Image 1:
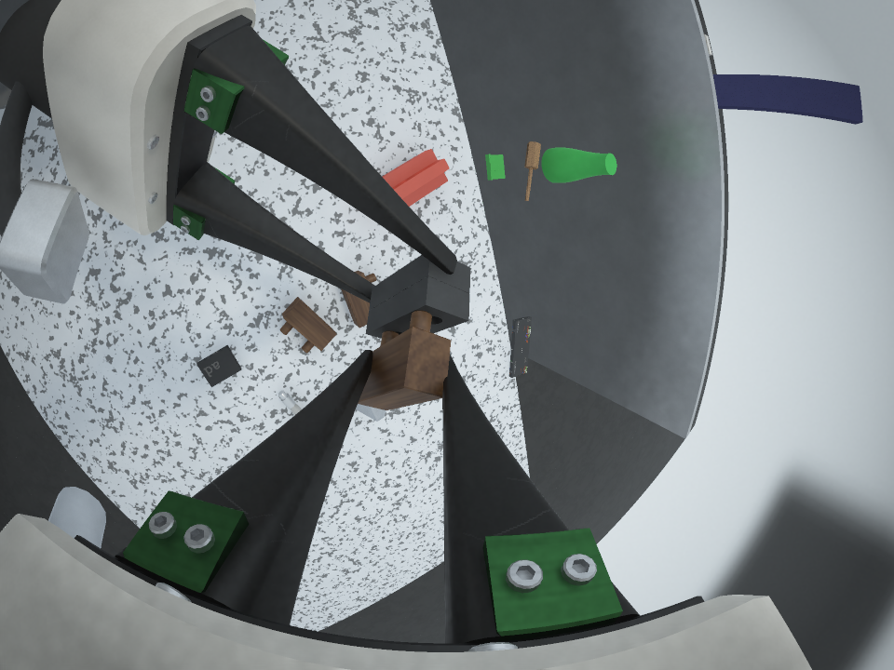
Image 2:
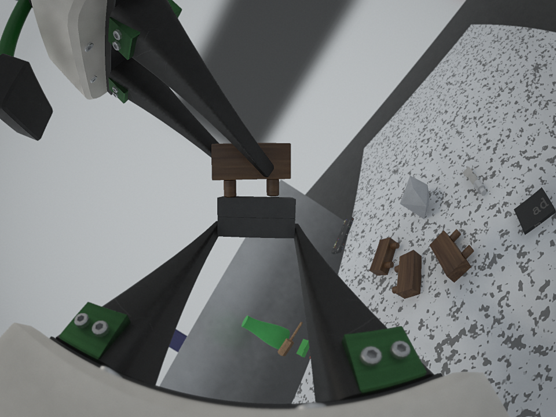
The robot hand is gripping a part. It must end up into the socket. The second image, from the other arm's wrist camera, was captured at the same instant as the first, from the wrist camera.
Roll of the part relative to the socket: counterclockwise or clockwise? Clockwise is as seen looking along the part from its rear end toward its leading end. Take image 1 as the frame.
counterclockwise

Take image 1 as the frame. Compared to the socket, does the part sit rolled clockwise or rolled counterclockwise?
counterclockwise

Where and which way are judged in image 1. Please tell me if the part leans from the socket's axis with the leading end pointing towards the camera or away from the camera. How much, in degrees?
4° away

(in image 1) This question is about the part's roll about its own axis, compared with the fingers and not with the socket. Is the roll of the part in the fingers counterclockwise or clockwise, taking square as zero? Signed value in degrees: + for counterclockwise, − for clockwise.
-32

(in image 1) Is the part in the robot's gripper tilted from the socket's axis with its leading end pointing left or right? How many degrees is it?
3° right

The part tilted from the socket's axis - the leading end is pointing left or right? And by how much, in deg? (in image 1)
3° right

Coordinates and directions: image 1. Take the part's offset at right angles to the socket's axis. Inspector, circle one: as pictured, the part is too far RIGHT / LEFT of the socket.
Left

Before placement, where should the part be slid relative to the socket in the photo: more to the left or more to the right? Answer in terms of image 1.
It should be slid more to the right.

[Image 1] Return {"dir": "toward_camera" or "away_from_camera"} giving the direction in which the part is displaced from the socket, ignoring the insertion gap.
{"dir": "toward_camera"}
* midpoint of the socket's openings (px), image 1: [412, 327]
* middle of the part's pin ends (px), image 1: [405, 324]
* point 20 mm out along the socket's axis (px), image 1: [408, 374]
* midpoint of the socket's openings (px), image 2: [257, 197]
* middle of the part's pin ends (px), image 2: [251, 196]
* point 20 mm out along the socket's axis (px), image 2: [257, 166]
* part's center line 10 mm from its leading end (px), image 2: [251, 179]
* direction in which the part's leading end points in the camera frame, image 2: [0.00, 0.98, 0.18]
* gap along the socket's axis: 0.09 cm
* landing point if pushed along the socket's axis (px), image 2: [251, 197]
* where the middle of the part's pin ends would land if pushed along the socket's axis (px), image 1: [405, 322]
